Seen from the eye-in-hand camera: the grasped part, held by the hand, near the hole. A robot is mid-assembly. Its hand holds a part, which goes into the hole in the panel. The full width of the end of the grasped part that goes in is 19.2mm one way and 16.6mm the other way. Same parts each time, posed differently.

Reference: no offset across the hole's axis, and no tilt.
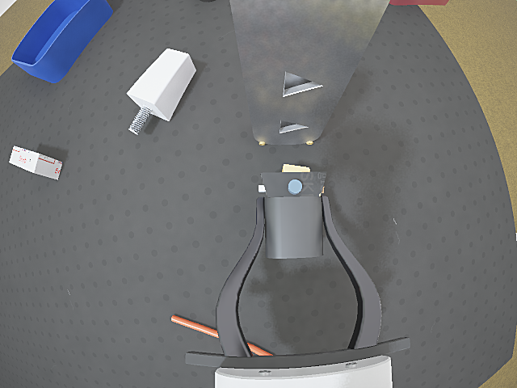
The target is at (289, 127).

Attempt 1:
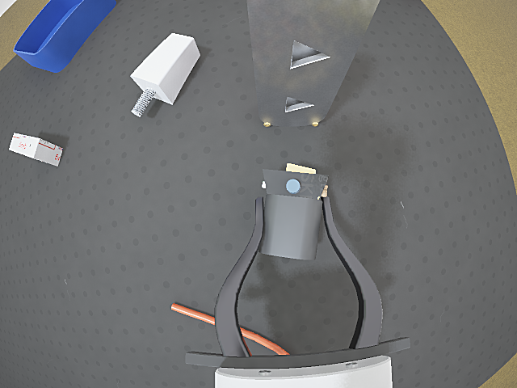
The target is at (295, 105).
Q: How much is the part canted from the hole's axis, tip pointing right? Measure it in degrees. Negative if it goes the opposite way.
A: 9
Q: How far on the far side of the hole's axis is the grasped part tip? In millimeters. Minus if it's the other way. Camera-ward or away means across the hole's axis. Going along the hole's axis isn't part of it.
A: 6.3
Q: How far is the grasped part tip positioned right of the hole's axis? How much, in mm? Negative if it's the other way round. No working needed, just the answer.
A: -1.0

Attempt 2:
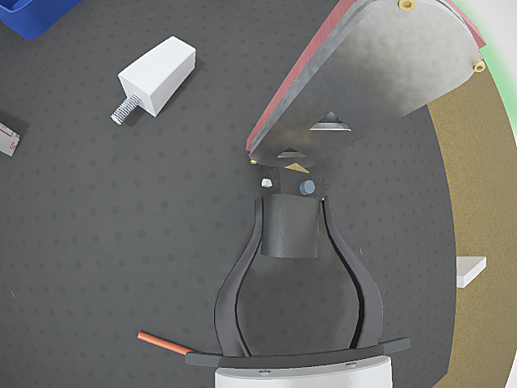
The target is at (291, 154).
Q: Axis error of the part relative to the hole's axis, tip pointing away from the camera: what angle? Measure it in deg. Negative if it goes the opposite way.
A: 0
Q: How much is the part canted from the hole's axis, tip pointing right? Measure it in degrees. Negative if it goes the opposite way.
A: 0
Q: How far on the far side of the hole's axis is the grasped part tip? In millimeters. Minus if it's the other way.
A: -5.5
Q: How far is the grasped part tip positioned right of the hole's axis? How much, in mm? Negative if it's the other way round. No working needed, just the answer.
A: 2.4

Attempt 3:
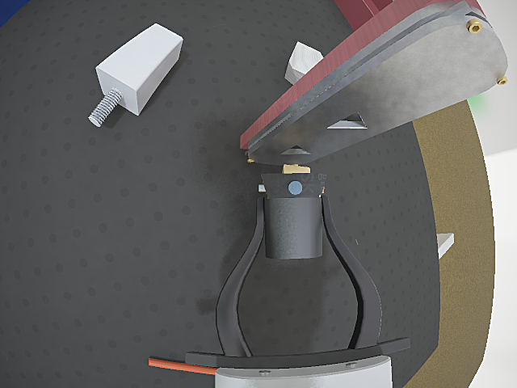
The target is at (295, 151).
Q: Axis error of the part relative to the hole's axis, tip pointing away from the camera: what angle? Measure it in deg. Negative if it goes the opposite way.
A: -3
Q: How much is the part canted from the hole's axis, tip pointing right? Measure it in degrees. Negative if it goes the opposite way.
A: 1
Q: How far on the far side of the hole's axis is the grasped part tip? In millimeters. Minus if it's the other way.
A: -0.9
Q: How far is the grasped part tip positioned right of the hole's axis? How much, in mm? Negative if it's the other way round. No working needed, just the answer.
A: -2.7

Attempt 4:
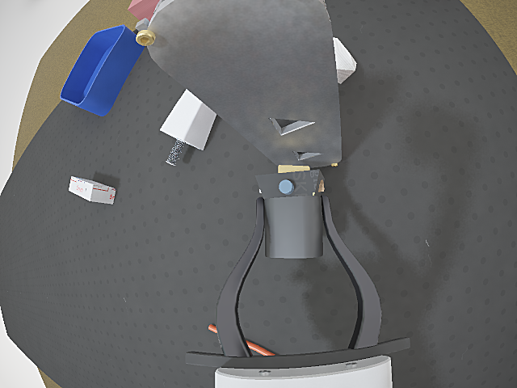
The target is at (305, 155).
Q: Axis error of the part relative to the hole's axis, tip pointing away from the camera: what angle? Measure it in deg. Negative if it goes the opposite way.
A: 0
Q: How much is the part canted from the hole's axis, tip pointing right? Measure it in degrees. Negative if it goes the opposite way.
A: 0
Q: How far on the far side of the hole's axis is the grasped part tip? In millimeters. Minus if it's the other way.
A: -4.7
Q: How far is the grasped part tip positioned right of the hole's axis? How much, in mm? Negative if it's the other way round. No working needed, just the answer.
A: -8.8

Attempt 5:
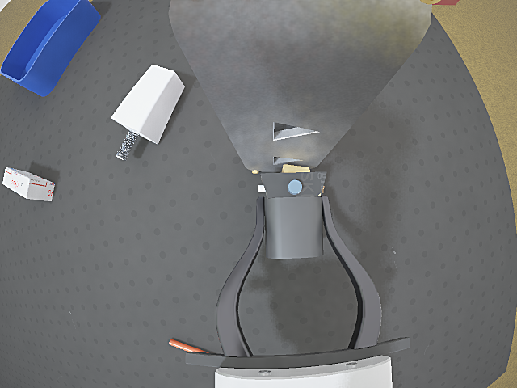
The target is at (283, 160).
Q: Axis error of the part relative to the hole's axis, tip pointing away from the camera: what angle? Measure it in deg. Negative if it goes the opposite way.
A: 1
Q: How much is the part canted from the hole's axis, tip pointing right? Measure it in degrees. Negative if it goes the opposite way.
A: 0
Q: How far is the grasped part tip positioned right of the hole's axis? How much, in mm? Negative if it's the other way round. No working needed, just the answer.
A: 4.6

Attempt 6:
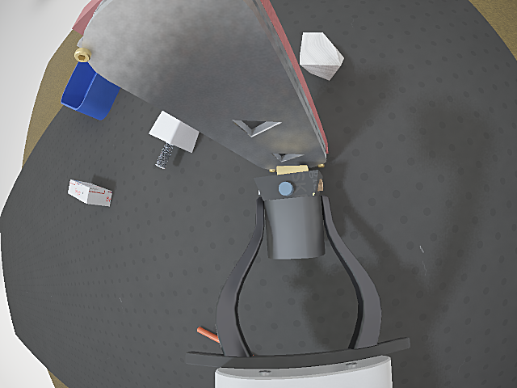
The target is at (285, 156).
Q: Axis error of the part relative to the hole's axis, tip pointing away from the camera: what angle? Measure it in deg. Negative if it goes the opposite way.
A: -3
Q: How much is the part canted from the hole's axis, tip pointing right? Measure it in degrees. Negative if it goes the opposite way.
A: -3
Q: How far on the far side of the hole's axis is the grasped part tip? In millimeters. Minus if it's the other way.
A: 1.2
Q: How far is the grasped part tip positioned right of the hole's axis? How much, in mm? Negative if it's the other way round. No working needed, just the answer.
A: 2.0

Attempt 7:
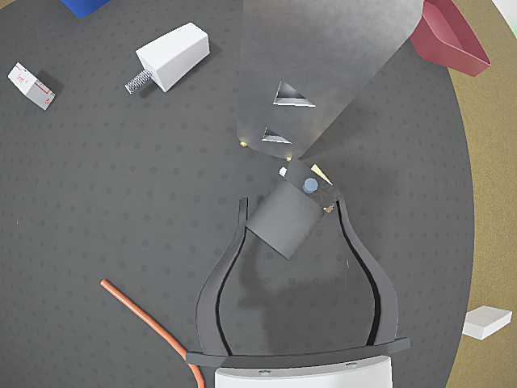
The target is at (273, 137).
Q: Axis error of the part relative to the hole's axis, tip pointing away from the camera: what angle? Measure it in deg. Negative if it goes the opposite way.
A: 4
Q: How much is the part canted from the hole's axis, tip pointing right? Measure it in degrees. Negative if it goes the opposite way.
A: 22
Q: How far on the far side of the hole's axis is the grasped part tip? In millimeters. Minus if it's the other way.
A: 4.2
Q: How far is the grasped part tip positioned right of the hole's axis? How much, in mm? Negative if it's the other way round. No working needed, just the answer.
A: 33.7
